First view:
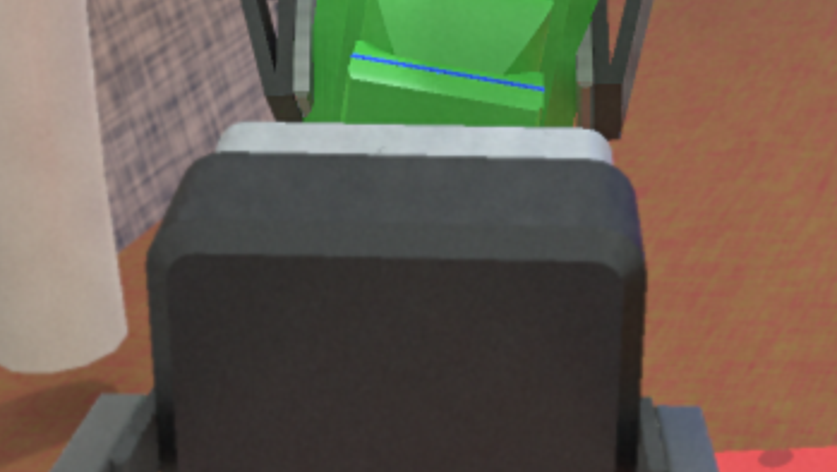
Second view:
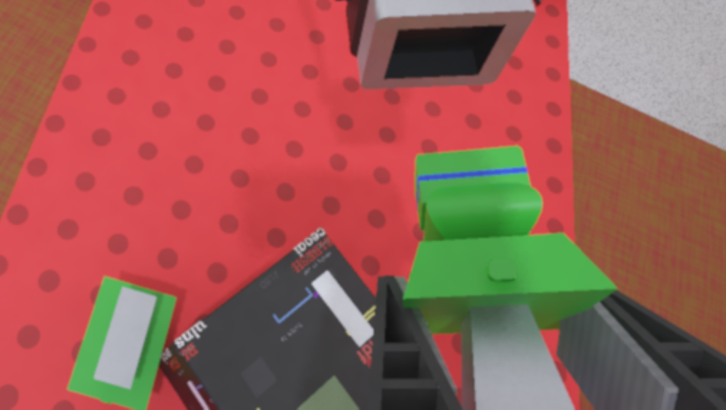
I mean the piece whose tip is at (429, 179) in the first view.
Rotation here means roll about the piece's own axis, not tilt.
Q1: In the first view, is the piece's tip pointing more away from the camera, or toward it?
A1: toward
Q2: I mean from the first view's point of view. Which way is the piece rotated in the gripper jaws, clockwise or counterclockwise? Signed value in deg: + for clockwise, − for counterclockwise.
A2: 13
